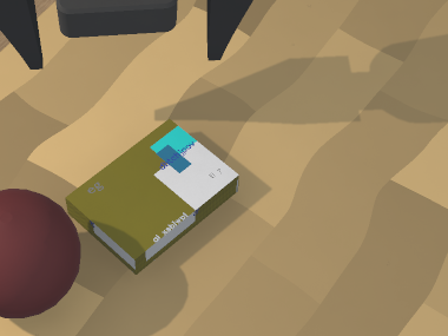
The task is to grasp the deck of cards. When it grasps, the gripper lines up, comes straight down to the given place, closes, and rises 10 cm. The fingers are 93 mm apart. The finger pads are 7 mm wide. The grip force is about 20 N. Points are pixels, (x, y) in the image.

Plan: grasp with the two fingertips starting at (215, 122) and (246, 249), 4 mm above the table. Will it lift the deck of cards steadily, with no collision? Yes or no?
No
